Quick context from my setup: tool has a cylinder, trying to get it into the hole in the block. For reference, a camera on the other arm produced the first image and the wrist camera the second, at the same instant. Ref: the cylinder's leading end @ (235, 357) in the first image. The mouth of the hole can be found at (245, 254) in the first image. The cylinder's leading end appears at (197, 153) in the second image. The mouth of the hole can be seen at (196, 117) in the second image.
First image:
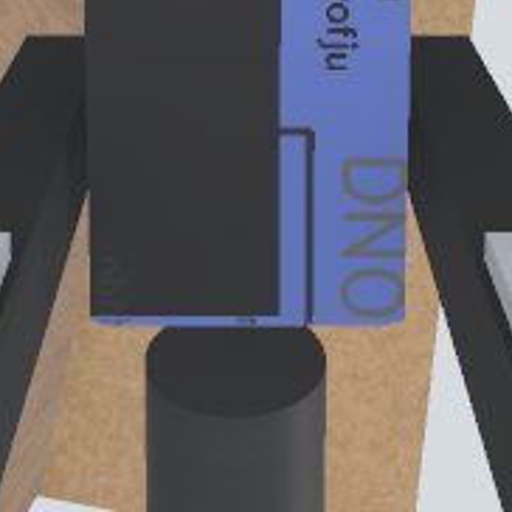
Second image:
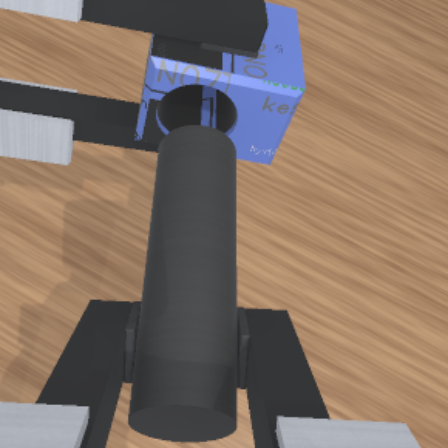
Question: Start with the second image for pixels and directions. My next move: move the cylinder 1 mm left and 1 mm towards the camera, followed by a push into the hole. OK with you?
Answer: Yes. It's already straight, so go ahead.
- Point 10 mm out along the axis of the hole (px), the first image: (245, 325)
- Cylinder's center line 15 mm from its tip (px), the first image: (235, 459)
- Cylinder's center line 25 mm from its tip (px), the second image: (193, 216)
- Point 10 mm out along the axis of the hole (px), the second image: (195, 138)
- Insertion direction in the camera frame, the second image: [0.04, -0.78, 0.62]
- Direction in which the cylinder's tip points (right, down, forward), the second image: [0.04, -0.78, 0.62]
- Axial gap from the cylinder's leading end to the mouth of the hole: 15 mm
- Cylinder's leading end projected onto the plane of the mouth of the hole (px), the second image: (199, 120)
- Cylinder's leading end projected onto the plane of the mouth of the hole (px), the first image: (235, 250)

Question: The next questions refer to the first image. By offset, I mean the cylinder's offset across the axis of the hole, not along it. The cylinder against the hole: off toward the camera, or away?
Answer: away

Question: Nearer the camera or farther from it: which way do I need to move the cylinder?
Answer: Nearer the camera.
